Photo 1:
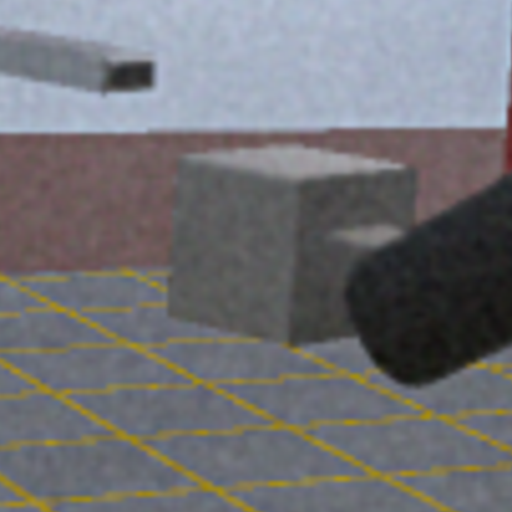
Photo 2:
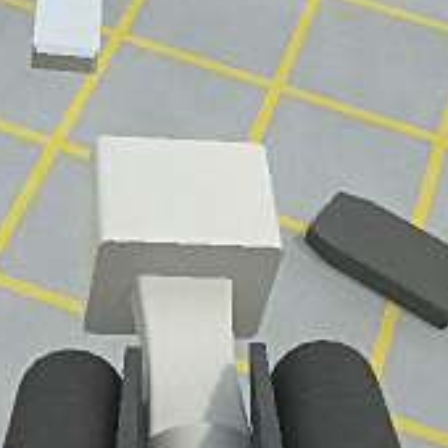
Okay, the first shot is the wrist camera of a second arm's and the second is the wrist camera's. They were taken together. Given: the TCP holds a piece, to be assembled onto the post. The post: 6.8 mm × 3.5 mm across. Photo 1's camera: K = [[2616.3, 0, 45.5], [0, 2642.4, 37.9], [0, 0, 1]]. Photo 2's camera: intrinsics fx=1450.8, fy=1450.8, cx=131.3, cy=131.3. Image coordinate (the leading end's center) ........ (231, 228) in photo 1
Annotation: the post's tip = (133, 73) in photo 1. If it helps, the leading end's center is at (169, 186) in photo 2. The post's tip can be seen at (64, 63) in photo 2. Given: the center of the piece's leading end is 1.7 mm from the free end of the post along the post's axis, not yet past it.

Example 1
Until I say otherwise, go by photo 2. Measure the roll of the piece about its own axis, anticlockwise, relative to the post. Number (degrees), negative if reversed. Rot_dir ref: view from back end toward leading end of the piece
-1

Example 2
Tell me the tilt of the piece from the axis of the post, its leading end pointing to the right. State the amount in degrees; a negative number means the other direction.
-5

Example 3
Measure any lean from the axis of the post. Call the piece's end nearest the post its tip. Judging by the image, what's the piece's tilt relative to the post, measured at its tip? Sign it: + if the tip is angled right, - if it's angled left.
-5°

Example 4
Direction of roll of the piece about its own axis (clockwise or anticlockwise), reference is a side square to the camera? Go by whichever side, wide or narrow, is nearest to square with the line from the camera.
Clockwise

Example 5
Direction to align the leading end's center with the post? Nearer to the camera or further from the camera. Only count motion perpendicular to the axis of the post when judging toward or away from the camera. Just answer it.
Nearer

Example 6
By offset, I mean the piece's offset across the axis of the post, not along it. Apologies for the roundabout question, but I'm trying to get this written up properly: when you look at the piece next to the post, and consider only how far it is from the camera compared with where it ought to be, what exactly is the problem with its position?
It's too far from the camera

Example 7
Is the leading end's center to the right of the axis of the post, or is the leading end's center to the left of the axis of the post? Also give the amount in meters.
Right, 0.012 m

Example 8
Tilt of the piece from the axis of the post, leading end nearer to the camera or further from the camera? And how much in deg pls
0 degrees

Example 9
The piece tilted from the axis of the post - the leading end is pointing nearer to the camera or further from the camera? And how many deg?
0 degrees

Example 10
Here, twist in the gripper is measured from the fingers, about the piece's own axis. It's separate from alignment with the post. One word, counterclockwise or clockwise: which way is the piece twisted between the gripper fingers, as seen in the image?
clockwise

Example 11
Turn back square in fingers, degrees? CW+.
-11°

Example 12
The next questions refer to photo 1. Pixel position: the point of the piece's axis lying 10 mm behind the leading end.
(315, 246)

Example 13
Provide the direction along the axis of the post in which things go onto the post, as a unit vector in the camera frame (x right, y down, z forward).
[-0.68, -0.12, 0.72]

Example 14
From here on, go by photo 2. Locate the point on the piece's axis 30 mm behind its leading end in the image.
(194, 419)

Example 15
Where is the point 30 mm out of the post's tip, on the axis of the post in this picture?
(47, 293)

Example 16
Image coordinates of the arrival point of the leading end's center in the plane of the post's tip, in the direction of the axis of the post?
(169, 175)

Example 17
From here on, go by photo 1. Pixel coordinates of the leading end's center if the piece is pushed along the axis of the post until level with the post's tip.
(218, 226)
